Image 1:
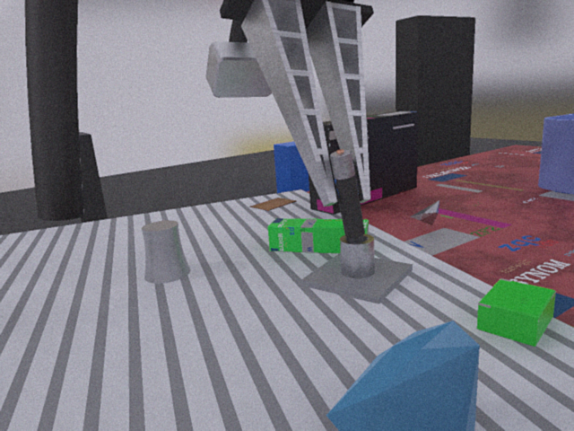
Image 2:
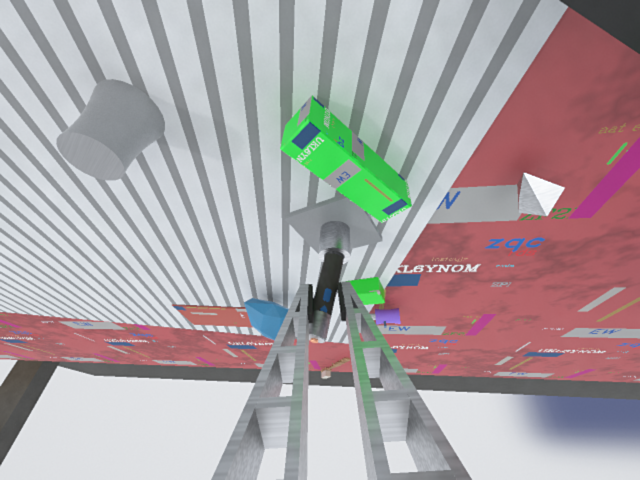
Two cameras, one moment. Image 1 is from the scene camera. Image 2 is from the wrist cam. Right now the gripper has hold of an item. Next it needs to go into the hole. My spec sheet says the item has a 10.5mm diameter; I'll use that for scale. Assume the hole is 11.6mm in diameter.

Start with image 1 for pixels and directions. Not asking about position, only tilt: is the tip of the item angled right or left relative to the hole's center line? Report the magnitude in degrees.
right, 7.5°
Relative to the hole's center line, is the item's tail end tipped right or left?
left
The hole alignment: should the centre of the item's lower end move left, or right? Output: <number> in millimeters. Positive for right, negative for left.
+1
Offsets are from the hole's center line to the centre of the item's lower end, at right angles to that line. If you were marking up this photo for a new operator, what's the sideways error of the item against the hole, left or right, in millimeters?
Left, 1 mm
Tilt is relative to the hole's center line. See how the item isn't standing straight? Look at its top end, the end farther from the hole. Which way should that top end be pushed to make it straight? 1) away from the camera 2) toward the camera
1
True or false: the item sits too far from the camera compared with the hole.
True
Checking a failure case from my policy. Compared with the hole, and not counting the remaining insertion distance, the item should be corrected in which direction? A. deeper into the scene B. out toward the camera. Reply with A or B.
B
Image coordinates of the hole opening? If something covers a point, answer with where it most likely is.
(356, 238)
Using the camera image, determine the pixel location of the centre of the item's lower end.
(355, 234)
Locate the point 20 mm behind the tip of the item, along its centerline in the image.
(348, 198)
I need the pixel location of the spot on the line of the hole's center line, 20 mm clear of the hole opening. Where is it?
(355, 201)
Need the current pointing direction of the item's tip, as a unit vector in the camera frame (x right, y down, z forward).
[0.22, 0.91, 0.36]
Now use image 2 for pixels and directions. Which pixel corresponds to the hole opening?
(334, 256)
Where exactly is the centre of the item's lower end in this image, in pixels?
(334, 258)
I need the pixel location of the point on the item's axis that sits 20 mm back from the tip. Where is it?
(326, 291)
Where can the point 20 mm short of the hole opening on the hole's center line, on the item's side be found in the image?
(333, 289)
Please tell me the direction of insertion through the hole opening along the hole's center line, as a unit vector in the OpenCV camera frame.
[0.06, -0.81, 0.59]
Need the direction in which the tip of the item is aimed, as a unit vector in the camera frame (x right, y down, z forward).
[0.23, -0.80, 0.56]
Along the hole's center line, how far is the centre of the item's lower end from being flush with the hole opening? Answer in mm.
2 mm
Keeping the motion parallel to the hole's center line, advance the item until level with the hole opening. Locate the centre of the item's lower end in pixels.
(334, 255)
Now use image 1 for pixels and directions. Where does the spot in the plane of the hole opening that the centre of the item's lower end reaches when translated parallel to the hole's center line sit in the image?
(355, 237)
